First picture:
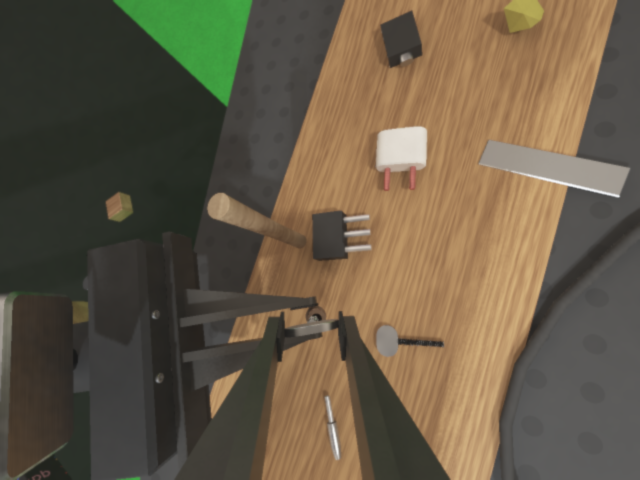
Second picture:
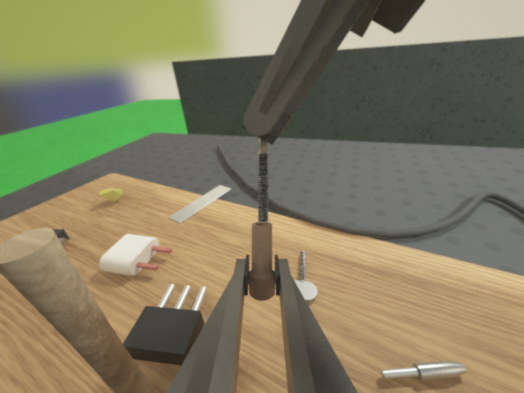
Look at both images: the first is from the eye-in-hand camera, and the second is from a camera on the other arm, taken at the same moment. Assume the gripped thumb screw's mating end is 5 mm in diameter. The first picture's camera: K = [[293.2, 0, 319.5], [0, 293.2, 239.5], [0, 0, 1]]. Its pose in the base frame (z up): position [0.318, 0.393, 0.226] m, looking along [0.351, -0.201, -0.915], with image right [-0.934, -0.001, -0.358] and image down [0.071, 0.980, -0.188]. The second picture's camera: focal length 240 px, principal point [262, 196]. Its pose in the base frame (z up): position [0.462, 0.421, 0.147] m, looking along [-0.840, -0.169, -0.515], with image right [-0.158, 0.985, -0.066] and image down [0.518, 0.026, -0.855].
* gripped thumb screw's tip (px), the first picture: [313, 320]
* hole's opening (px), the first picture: [316, 318]
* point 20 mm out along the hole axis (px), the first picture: [317, 321]
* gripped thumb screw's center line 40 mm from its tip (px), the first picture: [311, 328]
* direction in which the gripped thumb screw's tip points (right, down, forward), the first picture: [0.00, 0.20, 0.98]
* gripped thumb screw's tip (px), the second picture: [263, 221]
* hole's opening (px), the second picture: [261, 224]
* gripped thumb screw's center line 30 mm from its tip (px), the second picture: [263, 154]
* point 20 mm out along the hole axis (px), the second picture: [261, 180]
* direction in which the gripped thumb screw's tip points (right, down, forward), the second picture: [0.00, 0.98, 0.18]
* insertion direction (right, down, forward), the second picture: [0.00, 0.99, 0.15]
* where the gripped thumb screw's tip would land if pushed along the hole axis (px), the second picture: [263, 225]
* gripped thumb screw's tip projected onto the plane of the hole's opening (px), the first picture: [313, 320]
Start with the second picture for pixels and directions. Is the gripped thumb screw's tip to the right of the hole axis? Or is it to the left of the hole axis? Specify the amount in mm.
0 mm
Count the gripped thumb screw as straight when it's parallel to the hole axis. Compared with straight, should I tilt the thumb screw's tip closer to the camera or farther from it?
Closer to the camera.
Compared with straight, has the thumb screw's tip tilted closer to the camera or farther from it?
Farther from the camera.
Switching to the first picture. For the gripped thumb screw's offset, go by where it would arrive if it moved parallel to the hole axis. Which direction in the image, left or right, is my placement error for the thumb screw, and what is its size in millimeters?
Left, 2 mm
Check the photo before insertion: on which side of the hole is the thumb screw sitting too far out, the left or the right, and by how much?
The left, 2 mm
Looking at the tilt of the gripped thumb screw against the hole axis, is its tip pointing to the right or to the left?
right
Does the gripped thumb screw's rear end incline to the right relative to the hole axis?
no
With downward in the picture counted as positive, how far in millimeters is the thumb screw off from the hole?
+1 mm
